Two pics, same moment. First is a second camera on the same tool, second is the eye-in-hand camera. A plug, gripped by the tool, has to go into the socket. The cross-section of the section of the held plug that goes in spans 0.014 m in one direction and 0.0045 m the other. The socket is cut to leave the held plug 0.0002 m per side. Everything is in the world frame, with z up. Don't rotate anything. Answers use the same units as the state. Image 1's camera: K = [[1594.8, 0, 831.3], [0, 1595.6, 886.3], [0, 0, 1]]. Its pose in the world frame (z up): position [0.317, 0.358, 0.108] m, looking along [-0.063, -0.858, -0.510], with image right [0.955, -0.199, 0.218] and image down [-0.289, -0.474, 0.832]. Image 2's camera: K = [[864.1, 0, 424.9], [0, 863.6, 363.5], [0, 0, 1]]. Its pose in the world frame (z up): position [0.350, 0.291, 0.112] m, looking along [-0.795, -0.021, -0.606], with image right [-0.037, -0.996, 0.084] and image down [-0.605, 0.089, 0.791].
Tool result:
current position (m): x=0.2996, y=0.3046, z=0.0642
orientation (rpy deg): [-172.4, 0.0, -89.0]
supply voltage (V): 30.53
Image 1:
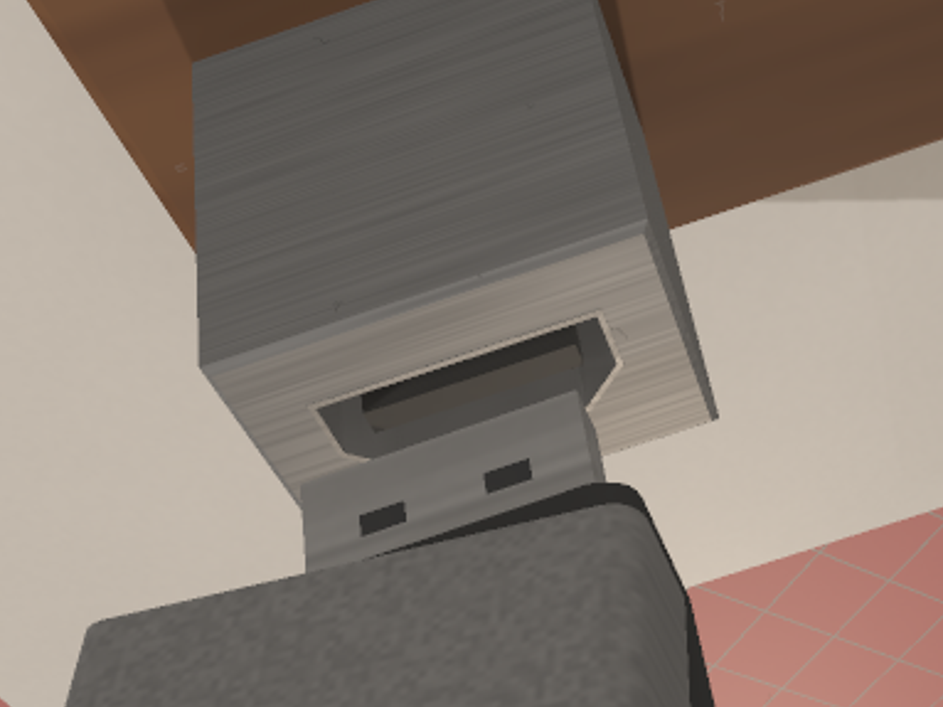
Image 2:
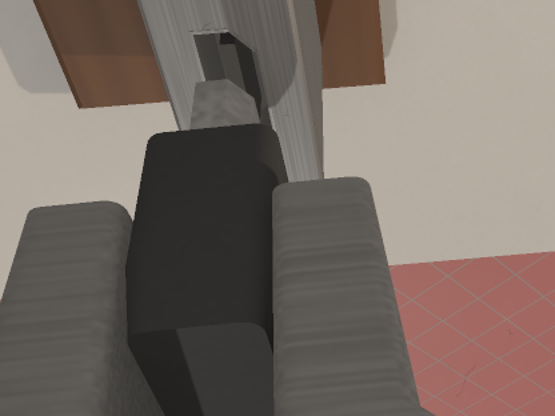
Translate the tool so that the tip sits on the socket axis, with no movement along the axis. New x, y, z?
x=0.3010, y=0.3046, z=0.0642
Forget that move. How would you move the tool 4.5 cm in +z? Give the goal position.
x=0.2996, y=0.3046, z=0.1092
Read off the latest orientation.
[-172.4, 0.0, -89.0]
